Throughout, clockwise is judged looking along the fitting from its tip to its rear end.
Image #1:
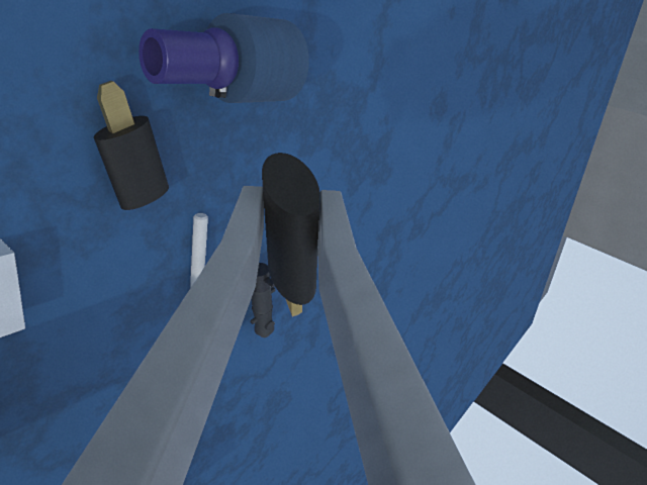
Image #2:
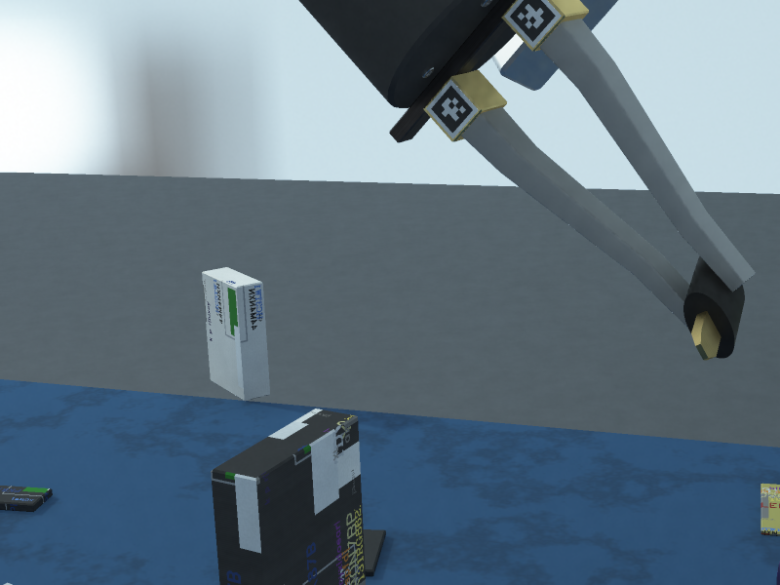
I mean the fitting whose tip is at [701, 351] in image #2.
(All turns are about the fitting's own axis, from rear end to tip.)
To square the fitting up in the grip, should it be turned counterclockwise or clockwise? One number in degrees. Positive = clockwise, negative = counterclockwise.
-20
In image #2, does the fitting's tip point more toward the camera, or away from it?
toward
